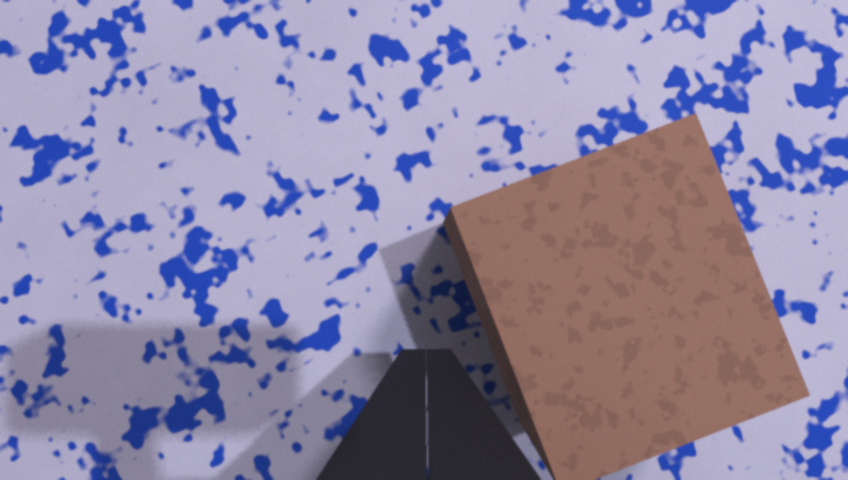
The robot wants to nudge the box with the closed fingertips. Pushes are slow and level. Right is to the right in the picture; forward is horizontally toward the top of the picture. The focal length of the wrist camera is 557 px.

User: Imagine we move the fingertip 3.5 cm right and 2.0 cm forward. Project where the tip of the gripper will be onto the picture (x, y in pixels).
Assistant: [583, 274]

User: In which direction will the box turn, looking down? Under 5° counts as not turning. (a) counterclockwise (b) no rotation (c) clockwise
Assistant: c
